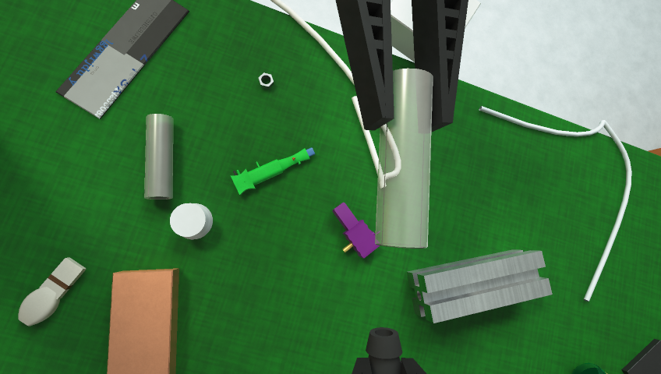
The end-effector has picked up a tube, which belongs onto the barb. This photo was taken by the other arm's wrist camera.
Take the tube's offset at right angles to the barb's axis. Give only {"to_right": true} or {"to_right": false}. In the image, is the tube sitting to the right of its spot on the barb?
{"to_right": true}

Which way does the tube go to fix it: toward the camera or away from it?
Away from the camera, 2.9 mm.

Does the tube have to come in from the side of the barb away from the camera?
No

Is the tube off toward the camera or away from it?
toward

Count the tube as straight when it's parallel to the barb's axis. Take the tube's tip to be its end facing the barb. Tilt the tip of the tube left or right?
Right

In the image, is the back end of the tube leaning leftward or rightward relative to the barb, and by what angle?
Rightward, 2.5°

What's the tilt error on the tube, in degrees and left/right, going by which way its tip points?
2.5° left

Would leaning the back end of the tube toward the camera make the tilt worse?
No
